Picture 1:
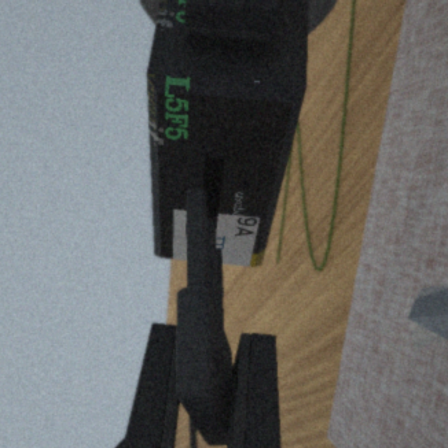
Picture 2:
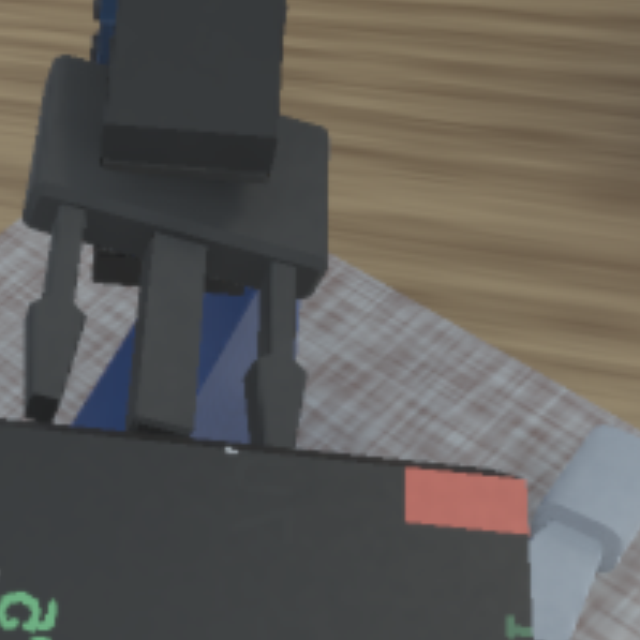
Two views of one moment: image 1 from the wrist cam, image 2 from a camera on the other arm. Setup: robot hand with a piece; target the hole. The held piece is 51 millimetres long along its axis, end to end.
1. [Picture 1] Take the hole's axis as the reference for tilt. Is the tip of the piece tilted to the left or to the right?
The tip is tilted to the left.
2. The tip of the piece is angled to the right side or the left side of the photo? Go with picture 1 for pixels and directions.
It is angled to the left side.
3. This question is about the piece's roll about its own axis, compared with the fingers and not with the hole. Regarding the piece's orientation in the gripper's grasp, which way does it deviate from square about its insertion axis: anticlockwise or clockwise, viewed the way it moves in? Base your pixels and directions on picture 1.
Anticlockwise
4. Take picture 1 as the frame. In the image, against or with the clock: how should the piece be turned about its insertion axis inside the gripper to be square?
with the clock
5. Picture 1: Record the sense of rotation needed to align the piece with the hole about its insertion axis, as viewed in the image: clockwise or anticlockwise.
clockwise
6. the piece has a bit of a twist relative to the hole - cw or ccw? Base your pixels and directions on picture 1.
ccw
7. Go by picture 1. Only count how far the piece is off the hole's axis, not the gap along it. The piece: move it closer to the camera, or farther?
Closer
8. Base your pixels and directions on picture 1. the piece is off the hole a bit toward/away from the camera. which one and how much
away, 1 mm
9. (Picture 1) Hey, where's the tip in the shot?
[205, 224]
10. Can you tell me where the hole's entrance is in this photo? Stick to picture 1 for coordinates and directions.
[211, 197]
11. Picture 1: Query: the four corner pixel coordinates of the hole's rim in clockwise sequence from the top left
[205, 152], [225, 154], [216, 234], [199, 232]
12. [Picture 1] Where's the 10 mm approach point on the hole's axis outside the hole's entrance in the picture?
[207, 229]
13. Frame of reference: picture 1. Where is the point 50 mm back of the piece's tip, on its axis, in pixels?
[208, 420]
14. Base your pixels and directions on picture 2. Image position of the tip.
[158, 438]
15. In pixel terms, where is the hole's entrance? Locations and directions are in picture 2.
[141, 508]
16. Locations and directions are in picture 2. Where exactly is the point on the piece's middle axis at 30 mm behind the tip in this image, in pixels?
[176, 230]
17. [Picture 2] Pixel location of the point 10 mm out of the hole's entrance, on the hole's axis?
[149, 423]
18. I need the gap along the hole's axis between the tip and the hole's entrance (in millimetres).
8 mm
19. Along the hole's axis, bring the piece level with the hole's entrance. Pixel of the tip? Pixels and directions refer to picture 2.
[151, 505]
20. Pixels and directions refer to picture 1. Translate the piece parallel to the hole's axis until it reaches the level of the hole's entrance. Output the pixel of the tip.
[208, 199]
